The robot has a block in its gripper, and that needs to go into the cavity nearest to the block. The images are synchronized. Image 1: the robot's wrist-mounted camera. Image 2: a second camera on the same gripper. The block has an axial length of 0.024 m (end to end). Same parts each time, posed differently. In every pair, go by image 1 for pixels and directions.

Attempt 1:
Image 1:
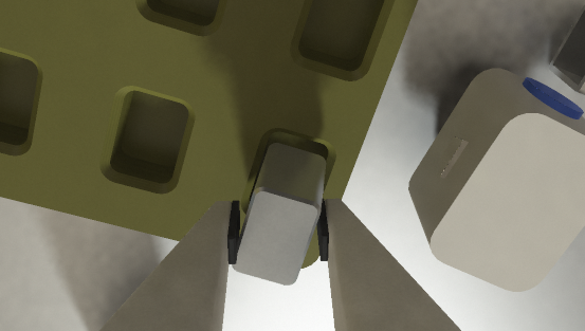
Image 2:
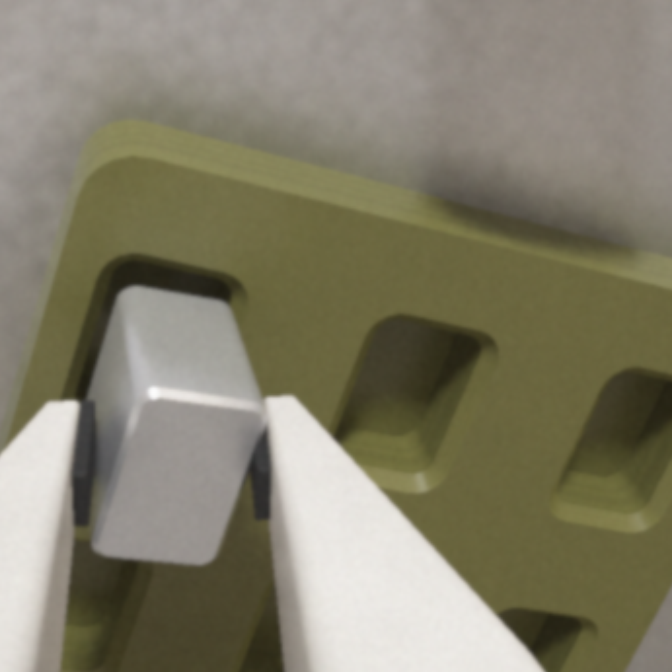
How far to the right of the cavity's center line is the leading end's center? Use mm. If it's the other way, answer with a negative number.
0.0

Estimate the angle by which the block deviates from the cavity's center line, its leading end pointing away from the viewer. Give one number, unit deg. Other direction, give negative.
+1

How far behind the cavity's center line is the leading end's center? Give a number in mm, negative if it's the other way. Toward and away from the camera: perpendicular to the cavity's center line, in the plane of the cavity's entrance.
0.0

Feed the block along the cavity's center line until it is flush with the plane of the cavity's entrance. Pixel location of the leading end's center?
[287, 180]

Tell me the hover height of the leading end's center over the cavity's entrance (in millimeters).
3.2

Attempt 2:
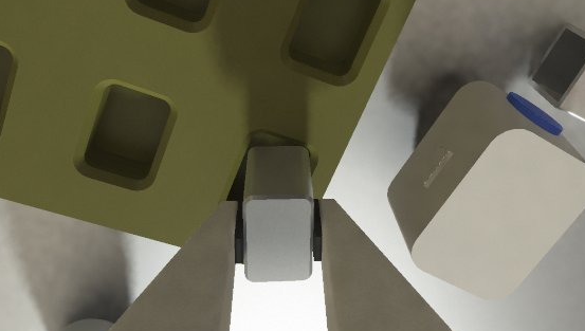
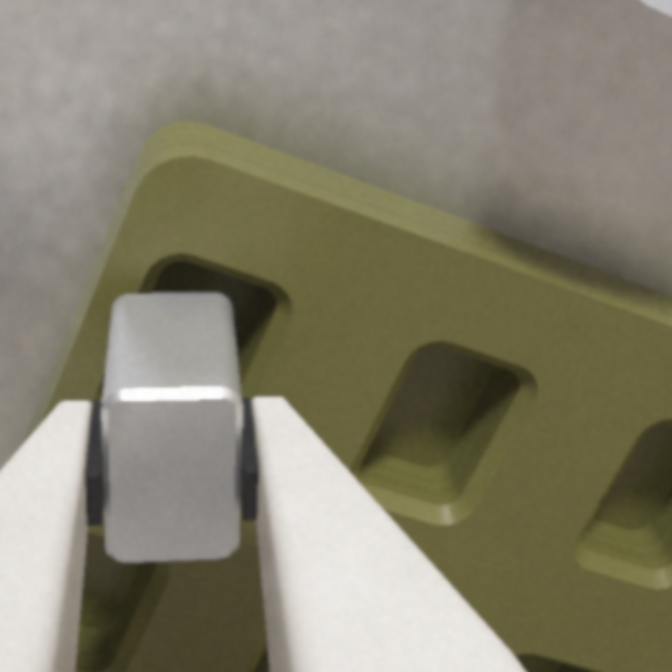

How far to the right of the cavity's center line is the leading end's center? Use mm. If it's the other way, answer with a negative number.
+2.8

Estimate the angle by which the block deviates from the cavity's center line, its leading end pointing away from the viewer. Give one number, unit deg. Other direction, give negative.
0

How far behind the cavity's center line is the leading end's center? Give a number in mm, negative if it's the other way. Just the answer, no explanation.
-0.5

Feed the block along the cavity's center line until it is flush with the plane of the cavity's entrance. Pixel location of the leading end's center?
[278, 180]

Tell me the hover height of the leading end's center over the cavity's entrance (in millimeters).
2.3

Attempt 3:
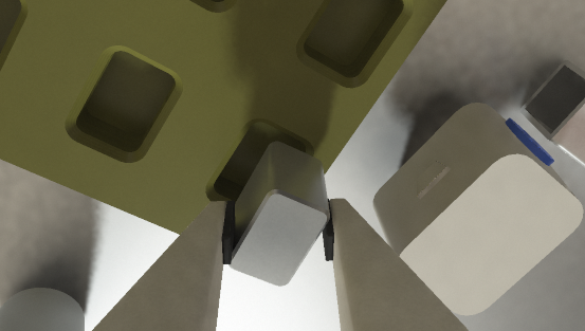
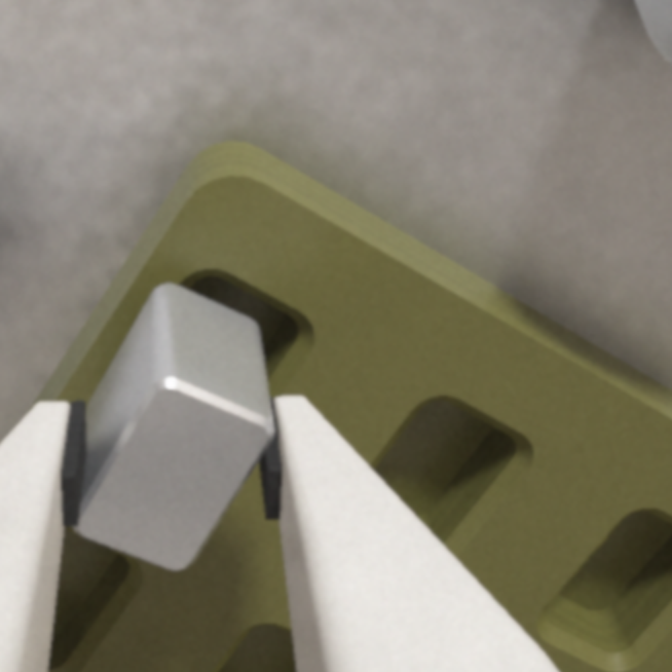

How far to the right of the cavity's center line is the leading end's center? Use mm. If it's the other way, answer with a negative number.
+4.8

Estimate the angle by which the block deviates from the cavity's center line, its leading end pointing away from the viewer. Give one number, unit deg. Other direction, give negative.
+1

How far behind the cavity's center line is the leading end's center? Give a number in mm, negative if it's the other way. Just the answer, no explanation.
+2.4

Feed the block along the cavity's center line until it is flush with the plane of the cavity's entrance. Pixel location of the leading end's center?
[278, 178]

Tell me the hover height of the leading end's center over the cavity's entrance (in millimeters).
3.0
